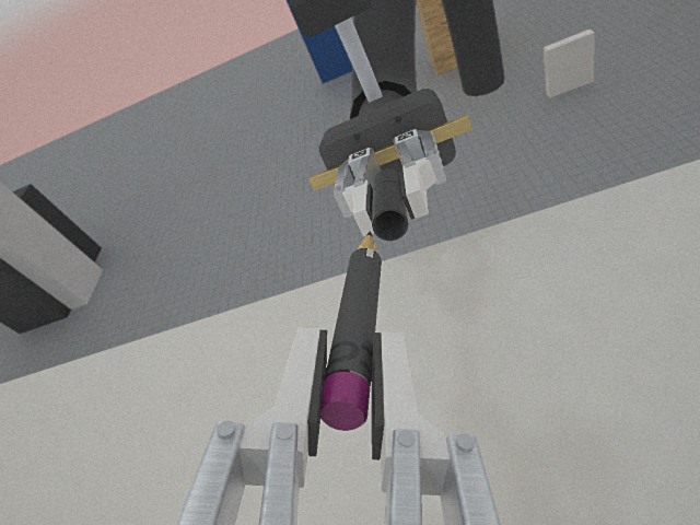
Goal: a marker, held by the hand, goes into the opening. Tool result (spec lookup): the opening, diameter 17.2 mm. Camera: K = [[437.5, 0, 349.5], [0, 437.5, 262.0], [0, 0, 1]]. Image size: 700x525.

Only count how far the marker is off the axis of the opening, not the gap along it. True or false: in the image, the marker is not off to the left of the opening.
False
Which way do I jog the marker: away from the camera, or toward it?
away
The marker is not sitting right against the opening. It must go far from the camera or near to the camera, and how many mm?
Far from the camera, by 1 mm.
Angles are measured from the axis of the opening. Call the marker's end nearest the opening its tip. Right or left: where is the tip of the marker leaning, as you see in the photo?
right
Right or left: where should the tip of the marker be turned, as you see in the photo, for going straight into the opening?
left
